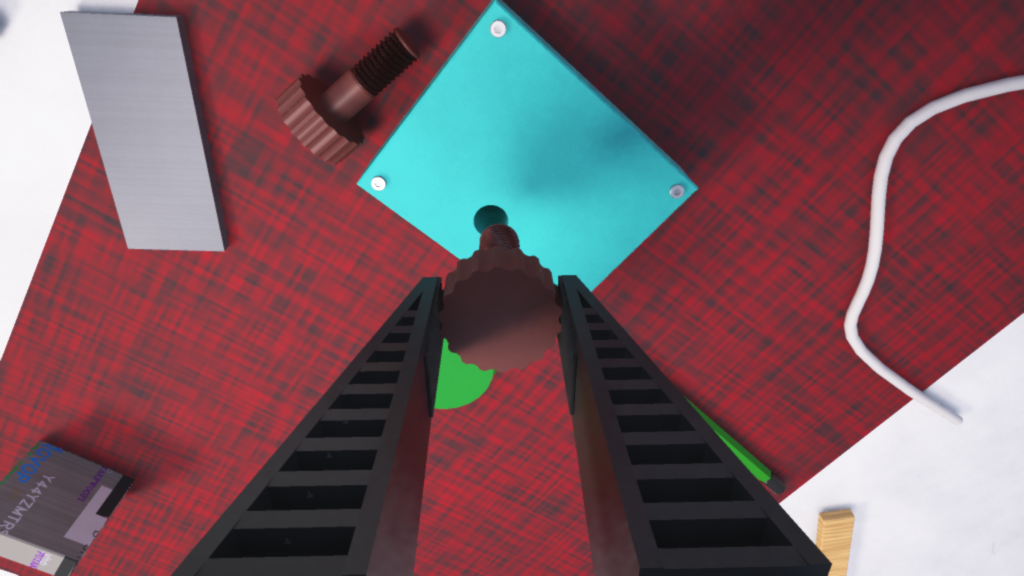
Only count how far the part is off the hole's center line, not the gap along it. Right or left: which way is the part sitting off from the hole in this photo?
right
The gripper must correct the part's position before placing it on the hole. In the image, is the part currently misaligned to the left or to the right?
To the right
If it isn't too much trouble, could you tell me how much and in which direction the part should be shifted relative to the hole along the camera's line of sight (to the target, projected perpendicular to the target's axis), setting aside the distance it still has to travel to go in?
7.3 mm away from the camera
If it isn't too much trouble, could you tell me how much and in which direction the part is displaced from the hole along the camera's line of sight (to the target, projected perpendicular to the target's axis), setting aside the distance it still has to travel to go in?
7.3 mm toward the camera
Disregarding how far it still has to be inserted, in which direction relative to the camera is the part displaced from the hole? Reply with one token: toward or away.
toward
